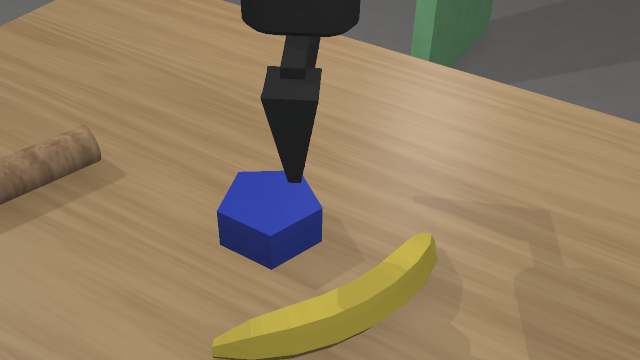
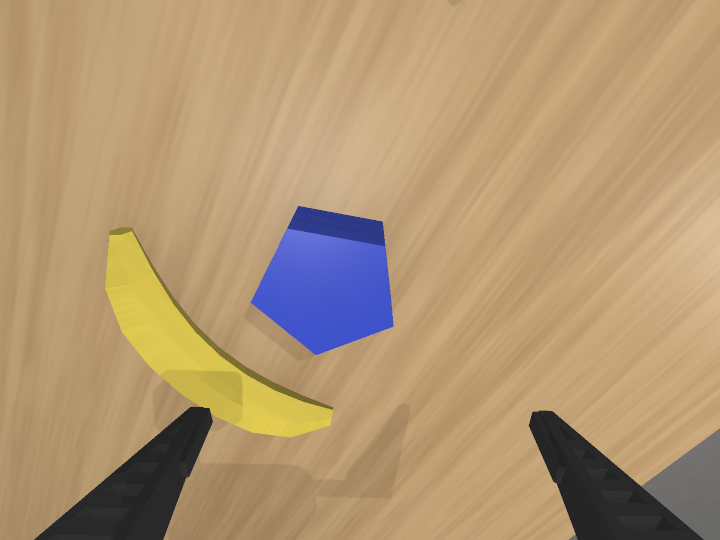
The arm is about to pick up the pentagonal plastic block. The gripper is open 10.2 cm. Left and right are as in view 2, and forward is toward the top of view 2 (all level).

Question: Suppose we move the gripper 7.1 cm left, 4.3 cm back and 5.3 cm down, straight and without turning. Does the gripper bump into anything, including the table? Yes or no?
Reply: No

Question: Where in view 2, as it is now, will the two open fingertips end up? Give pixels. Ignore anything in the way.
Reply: [122, 389] and [327, 391]
